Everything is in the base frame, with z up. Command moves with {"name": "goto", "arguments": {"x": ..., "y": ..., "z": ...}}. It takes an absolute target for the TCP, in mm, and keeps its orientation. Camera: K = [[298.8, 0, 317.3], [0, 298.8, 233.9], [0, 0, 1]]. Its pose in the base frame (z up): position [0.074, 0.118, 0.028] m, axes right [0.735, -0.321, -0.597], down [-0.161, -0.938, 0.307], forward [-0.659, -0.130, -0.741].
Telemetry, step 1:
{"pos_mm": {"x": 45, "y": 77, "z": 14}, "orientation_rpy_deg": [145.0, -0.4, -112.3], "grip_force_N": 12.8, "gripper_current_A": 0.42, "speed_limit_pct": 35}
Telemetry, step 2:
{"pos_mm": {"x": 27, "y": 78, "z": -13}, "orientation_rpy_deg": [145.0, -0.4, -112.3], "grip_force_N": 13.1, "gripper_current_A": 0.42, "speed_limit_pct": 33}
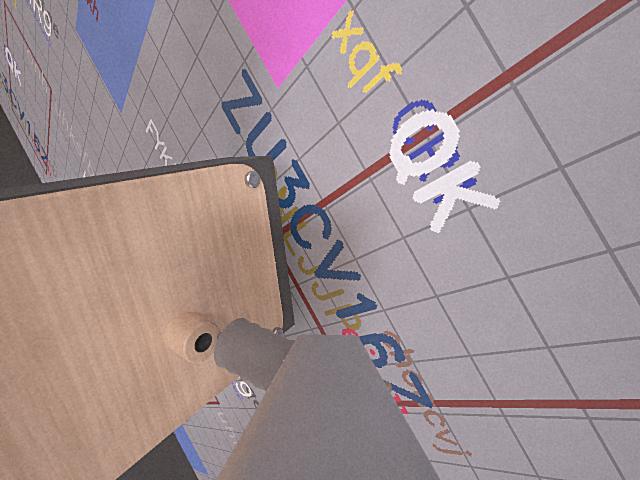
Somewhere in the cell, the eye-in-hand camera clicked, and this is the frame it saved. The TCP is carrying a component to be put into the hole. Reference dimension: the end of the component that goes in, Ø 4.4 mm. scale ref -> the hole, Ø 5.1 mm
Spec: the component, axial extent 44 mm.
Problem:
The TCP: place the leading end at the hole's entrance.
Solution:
{"name": "goto", "arguments": {"x": 26, "y": 78, "z": -9}}
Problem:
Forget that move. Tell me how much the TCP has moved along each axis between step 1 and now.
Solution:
{"x": -18, "y": 1, "z": -27}
